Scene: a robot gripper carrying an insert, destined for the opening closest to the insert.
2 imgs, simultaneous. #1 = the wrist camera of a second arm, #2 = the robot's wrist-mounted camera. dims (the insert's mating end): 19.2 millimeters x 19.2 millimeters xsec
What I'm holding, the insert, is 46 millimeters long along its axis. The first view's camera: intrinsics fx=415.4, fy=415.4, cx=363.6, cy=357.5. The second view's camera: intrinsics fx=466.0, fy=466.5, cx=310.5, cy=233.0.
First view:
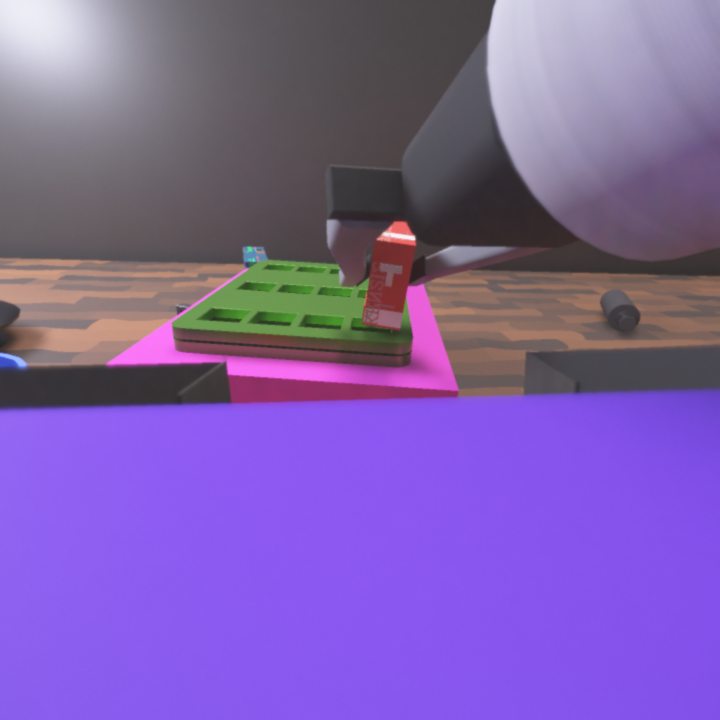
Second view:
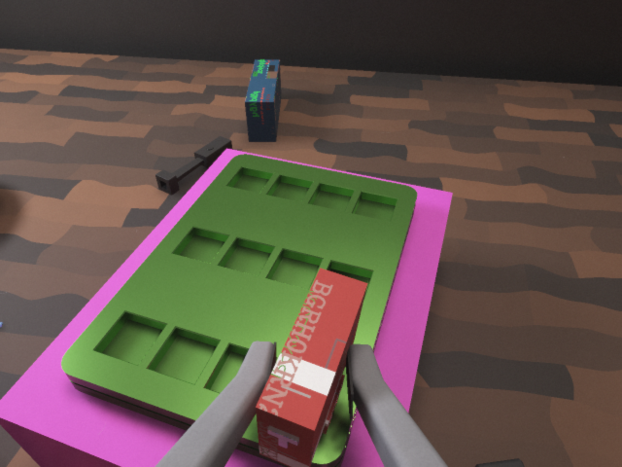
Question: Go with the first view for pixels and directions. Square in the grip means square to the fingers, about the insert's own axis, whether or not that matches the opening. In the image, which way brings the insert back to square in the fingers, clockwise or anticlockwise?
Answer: anticlockwise
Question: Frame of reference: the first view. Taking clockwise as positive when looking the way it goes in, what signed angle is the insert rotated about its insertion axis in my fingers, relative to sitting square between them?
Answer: 19°
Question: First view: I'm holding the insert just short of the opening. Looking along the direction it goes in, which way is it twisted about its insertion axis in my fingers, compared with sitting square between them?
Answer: Clockwise
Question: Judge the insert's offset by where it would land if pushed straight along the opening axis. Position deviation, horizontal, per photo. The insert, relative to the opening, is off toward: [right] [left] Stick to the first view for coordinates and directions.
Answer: Right
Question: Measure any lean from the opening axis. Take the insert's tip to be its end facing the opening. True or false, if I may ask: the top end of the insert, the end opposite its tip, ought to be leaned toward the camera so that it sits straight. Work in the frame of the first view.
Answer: False
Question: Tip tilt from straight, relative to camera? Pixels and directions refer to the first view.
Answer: 4° away from the camera.
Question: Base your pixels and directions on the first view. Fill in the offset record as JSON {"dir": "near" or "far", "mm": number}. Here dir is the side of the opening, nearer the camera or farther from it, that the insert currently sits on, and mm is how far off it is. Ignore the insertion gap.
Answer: {"dir": "near", "mm": 4.8}
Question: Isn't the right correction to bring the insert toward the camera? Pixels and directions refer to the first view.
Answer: No
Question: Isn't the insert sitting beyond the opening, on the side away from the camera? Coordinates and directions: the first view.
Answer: No
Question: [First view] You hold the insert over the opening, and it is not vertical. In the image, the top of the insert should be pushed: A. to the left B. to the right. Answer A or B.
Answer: A
